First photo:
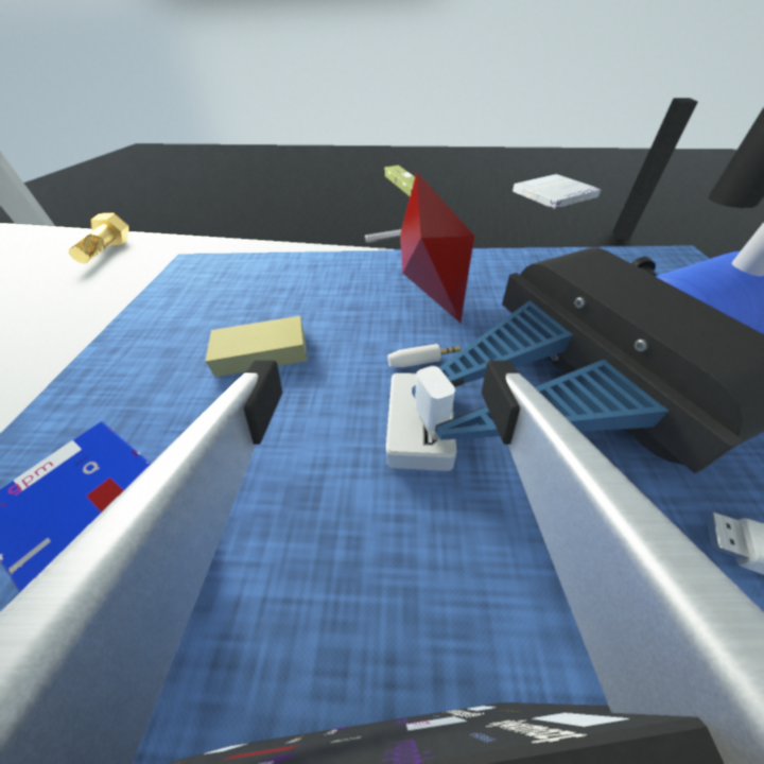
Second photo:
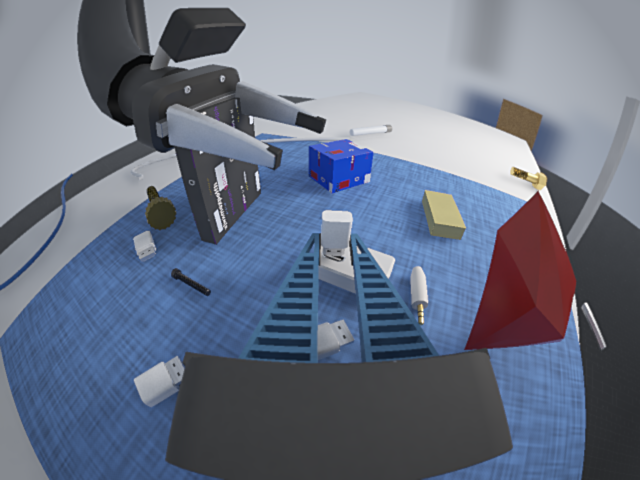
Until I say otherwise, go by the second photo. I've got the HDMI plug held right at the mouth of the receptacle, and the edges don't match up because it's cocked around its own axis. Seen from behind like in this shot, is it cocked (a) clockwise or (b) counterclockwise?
b
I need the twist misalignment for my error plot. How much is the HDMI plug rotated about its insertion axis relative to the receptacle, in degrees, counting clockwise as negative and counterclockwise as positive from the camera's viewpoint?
26.8°
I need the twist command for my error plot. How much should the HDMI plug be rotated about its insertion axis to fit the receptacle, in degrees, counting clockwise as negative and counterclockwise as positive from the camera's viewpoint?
-26.8°
